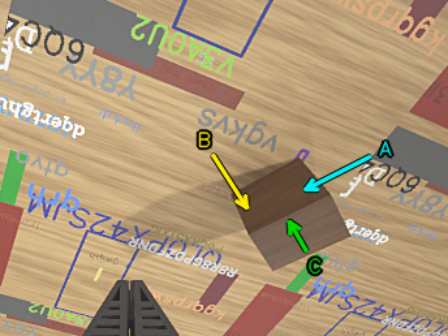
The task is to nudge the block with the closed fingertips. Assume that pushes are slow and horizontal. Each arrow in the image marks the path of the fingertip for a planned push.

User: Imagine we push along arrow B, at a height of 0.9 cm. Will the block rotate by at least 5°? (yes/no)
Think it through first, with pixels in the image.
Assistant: The push goes from [213, 155] to [246, 207].
In the image, it goes mostly down.
The center of mass is at [286, 213]. Projected to the push's height, it's at [279, 202].
The push's line passes left of the center of mass.
Pushing down, left of the center of mass, turns it counterclockwise.
Answer: yes
